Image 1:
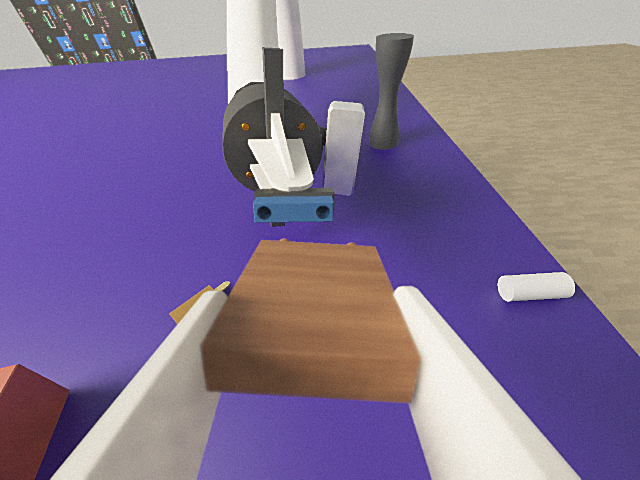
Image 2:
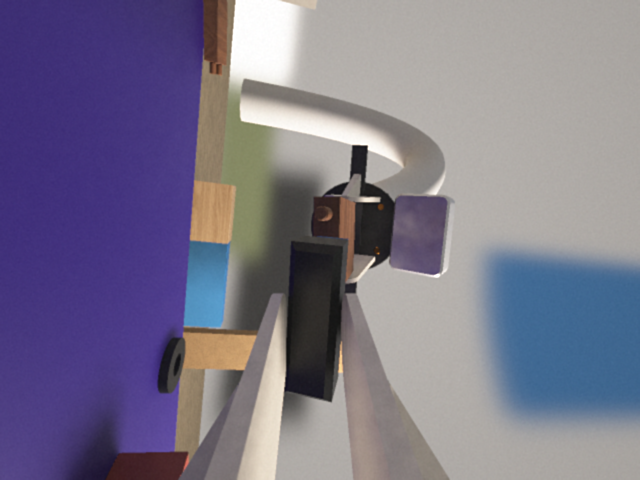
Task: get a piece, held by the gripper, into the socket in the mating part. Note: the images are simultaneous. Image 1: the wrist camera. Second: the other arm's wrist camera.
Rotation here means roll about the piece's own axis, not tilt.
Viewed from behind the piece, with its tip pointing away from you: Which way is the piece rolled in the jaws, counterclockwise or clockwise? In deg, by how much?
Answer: Clockwise, 3.3°

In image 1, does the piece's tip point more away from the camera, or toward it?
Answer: Away

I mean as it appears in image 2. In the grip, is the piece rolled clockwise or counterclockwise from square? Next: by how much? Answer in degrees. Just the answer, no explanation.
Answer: Counterclockwise, 3.3°

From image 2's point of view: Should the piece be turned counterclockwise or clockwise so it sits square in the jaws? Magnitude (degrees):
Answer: Clockwise, 3.3°
